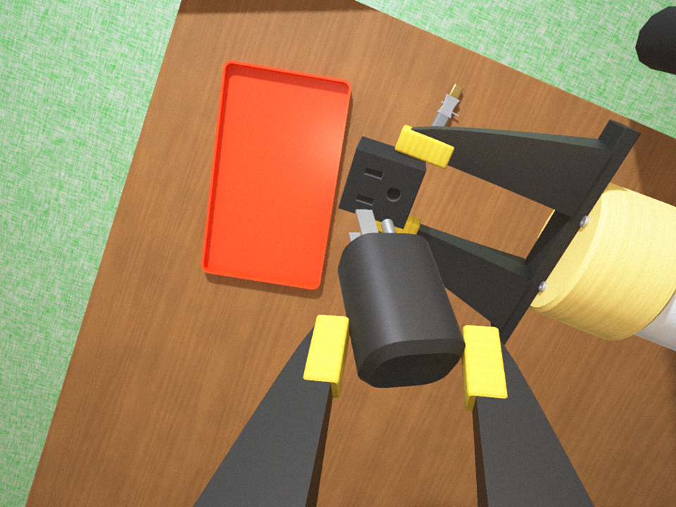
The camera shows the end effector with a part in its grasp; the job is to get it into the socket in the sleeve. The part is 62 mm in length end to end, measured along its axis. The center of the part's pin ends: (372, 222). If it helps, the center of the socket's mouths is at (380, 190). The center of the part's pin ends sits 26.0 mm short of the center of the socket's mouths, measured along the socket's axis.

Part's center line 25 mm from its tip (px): (386, 273)
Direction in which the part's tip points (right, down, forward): [-0.16, -0.77, 0.62]
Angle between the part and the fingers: 19.2°
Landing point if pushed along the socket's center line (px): (377, 199)
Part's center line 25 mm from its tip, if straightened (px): (366, 250)
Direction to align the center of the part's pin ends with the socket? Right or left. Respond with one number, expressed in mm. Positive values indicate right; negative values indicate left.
0.6
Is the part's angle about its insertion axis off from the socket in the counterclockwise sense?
Yes.
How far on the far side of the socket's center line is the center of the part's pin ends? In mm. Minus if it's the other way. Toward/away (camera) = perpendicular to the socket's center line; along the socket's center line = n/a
4.4
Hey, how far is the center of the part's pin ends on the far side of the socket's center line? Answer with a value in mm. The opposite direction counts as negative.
4.4
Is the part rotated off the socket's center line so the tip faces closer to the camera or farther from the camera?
Closer
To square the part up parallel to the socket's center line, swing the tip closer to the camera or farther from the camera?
Farther
